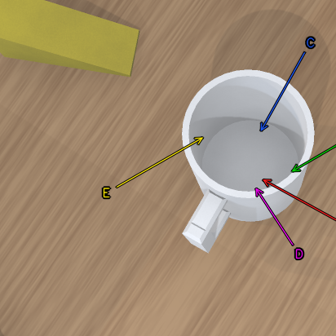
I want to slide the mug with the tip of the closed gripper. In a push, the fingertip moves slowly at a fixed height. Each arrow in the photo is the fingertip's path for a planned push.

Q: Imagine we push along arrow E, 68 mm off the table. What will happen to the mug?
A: It slides, and turns clockwise by about 10° (seen from above).
